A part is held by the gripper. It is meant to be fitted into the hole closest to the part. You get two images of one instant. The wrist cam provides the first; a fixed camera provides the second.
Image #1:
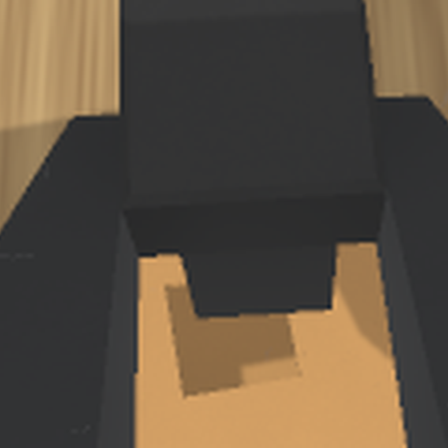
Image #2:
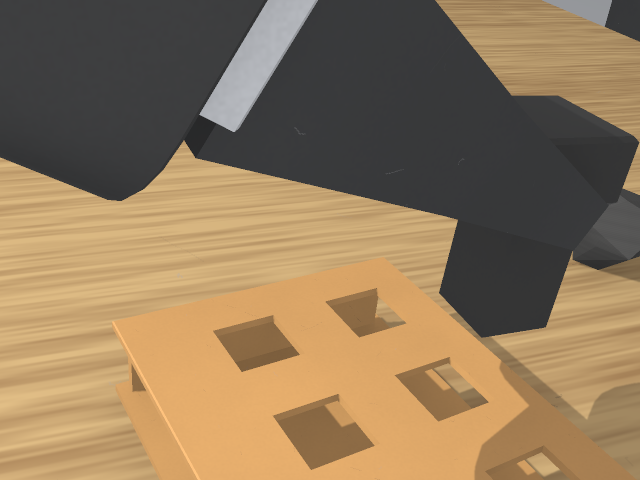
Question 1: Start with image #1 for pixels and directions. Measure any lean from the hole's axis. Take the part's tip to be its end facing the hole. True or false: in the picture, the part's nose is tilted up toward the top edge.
False

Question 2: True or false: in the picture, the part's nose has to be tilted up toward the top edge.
True

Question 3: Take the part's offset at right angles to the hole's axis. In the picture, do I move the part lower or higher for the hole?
Move it lower in the picture.

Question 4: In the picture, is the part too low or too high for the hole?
It's too high in the picture.

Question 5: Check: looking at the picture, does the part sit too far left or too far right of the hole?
Too far right

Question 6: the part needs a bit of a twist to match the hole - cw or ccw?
ccw
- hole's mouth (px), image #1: (231, 330)
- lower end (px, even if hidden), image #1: (260, 253)
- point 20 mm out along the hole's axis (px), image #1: (225, 297)
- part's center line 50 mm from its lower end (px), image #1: (246, 79)
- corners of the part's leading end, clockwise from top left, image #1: (196, 200), (317, 192), (326, 307), (201, 315)
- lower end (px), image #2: (490, 311)
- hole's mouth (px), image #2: (444, 387)
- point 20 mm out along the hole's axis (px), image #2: (458, 326)
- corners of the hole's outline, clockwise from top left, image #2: (394, 375), (449, 356), (495, 399), (438, 421)
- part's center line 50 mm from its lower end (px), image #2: (550, 115)
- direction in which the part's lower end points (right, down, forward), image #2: [-0.14, 0.87, 0.48]
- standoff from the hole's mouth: 27 mm
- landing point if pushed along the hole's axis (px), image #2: (468, 397)
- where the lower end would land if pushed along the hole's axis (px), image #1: (263, 303)
